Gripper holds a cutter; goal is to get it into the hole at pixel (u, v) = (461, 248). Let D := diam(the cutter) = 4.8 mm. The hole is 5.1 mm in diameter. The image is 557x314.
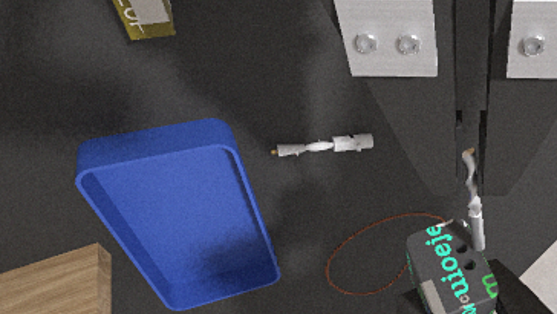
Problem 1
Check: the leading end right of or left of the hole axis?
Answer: right

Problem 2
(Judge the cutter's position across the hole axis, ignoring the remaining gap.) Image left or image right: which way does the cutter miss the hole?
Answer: Image right

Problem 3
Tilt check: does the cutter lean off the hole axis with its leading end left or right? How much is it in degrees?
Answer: 6 deg right

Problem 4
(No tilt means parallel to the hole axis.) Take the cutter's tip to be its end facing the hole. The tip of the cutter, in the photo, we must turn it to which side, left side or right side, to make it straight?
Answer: left

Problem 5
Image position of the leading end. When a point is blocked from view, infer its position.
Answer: (478, 246)

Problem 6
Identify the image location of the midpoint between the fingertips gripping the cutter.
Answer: (469, 188)

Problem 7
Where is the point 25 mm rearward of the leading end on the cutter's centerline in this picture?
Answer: (474, 211)

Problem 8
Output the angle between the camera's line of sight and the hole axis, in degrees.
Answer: 30

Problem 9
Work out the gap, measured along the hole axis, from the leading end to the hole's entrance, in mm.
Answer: 1.4

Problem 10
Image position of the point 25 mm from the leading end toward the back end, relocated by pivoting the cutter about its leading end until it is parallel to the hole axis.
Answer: (481, 211)

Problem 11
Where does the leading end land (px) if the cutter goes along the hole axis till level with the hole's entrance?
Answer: (478, 248)
